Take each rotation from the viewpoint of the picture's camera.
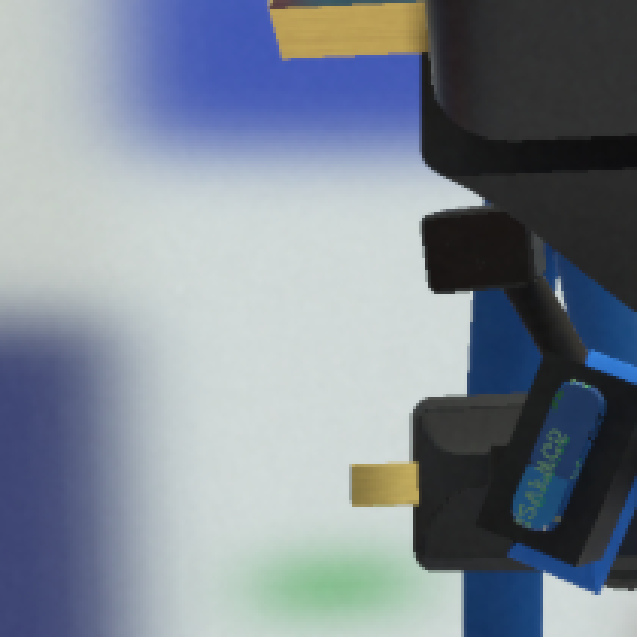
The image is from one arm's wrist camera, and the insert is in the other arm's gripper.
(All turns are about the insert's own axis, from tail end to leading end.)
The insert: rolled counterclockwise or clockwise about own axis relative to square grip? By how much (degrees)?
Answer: clockwise, 24°
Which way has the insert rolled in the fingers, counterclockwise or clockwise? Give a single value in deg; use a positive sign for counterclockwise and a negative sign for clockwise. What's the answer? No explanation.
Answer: -24
